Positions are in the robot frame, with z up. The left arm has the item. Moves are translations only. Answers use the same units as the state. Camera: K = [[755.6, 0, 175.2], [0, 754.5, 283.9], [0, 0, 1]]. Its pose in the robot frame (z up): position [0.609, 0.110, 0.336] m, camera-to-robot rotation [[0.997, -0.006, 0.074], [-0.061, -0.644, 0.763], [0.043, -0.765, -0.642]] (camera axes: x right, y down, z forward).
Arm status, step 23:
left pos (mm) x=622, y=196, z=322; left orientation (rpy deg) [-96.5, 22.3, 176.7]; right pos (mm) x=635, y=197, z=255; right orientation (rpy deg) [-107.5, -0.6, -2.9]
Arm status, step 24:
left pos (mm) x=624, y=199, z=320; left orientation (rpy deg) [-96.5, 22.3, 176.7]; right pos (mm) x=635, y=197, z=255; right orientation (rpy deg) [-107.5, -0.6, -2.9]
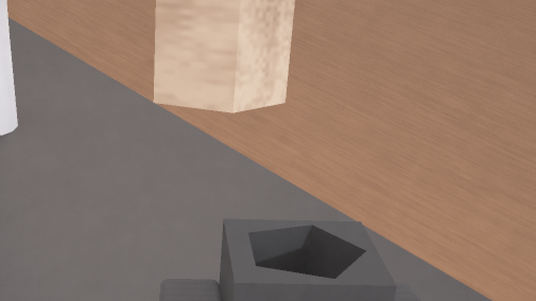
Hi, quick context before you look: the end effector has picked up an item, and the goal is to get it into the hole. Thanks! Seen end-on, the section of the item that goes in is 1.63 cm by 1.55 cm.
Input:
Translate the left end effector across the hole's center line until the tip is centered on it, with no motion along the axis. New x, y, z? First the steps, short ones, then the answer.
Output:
Now at x=624, y=199, z=320
Move by x=14, y=1, z=0
x: 624 + 14 = 638
y: 199 + 1 = 200
z: 320 + 0 = 320
So: x=638, y=200, z=320
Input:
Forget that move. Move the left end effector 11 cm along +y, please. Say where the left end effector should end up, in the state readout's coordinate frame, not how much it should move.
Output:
x=624, y=309, z=320
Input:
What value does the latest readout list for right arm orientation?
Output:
[-107.5, -0.6, -2.9]
